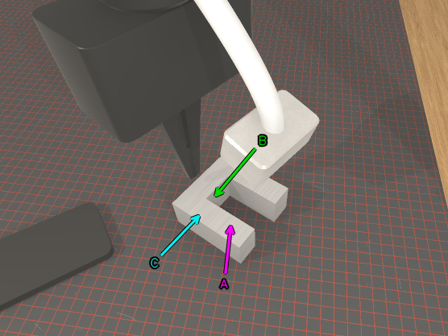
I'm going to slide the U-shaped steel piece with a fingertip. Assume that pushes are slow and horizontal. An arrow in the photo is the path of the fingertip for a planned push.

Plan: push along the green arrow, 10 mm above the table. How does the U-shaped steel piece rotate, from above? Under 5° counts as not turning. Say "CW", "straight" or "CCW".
CCW
